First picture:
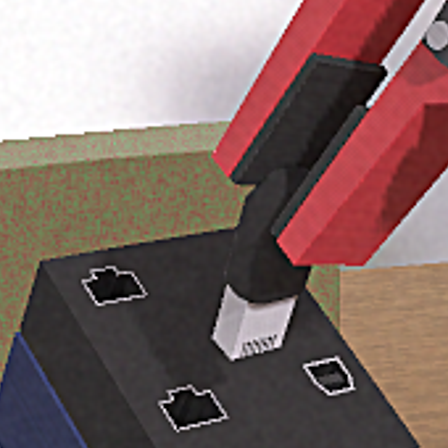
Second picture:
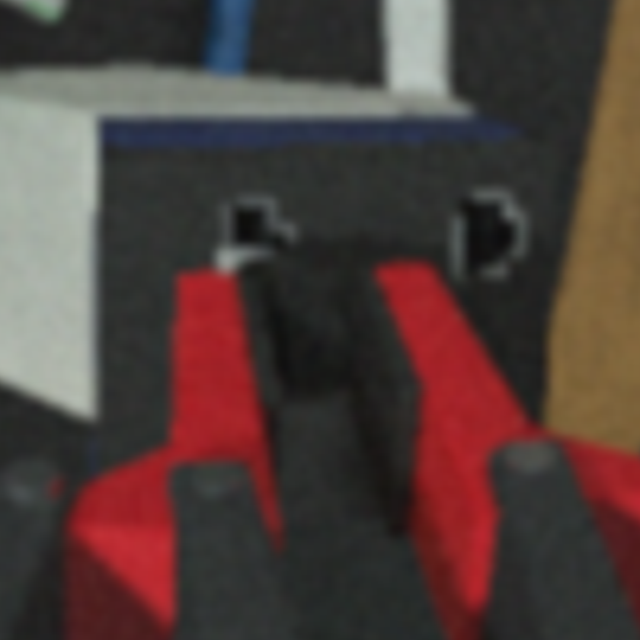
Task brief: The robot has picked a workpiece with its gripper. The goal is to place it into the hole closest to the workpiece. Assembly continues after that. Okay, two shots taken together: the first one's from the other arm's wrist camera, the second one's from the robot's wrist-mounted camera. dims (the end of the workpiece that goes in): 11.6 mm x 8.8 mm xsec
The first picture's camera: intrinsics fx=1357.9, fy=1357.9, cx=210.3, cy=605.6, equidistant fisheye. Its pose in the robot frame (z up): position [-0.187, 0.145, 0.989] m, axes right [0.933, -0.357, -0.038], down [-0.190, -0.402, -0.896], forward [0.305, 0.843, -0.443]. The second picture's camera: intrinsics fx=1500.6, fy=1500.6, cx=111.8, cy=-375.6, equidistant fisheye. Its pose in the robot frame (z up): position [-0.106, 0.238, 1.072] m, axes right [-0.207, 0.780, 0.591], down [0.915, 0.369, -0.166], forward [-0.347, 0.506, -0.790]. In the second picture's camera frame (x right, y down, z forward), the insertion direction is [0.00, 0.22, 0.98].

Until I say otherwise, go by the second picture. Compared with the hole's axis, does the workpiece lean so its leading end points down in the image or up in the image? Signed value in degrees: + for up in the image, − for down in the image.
-2
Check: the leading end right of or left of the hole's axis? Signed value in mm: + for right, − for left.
-3
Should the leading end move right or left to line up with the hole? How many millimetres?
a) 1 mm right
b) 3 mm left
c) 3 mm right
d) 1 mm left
c
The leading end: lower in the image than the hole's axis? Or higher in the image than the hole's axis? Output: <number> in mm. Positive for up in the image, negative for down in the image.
-2
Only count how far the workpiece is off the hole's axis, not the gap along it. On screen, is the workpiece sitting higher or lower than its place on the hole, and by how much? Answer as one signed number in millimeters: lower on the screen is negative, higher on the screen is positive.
-2 mm
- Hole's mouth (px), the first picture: (193, 410)
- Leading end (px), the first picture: (246, 343)
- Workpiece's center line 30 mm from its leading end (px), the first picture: (283, 218)
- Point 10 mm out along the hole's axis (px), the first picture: (208, 378)
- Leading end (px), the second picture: (242, 290)
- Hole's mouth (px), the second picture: (249, 243)
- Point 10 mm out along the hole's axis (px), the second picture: (255, 256)
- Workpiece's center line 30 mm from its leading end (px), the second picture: (298, 335)
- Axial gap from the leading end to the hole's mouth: 24 mm
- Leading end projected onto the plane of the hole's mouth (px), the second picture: (228, 256)
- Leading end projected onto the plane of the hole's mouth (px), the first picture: (208, 419)
